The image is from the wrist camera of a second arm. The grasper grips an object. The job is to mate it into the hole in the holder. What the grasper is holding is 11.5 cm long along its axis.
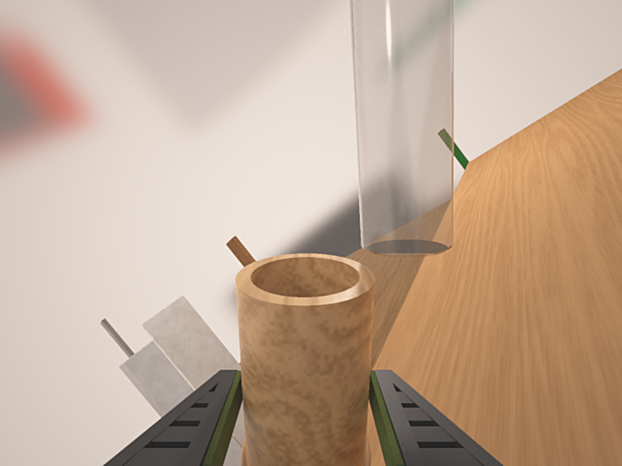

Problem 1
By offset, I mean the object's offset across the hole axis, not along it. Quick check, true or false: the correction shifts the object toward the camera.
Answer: True

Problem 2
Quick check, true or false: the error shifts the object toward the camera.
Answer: False

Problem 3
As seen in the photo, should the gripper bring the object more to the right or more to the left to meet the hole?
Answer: It should bring it more to the left.

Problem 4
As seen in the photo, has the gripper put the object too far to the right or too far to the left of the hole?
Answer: It has put it too far to the right.

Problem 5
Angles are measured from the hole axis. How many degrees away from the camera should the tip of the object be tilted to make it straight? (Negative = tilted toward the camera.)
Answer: 3°

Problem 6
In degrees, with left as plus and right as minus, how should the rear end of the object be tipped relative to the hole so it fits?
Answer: -5°

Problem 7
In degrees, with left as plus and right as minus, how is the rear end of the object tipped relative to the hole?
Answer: +5°

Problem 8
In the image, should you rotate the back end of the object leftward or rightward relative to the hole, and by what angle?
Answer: Rightward, 5°
